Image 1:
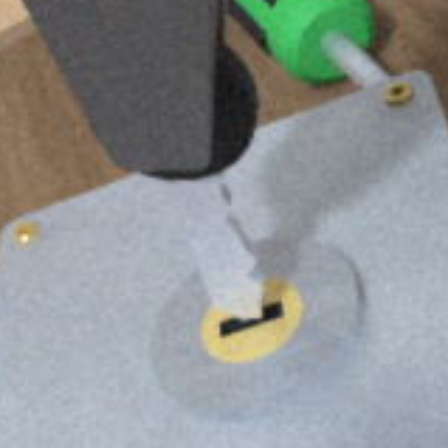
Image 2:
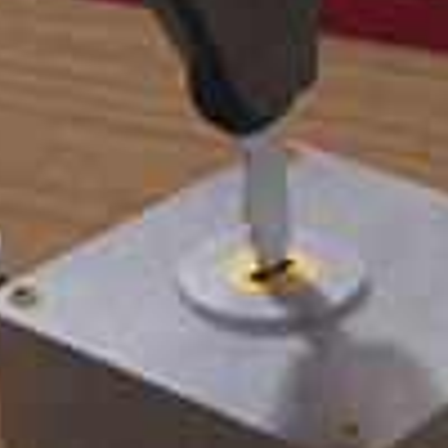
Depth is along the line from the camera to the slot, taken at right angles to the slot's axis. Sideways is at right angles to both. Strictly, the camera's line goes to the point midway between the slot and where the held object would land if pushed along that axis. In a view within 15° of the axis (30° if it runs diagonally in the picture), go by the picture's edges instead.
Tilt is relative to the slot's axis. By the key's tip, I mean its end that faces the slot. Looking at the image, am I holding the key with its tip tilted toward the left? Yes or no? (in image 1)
Yes

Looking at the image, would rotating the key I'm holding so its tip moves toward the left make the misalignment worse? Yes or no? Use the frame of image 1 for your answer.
Yes

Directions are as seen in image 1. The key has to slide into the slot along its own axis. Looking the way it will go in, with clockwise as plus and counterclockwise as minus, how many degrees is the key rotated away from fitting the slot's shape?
+10°

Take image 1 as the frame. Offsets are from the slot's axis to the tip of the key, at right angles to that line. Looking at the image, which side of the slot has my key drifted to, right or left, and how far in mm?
Right, 0.7 mm

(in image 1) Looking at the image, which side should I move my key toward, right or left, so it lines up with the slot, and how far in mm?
Left, 0.7 mm

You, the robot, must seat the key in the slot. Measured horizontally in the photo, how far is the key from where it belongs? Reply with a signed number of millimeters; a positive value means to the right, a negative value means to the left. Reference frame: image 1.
+0.7 mm
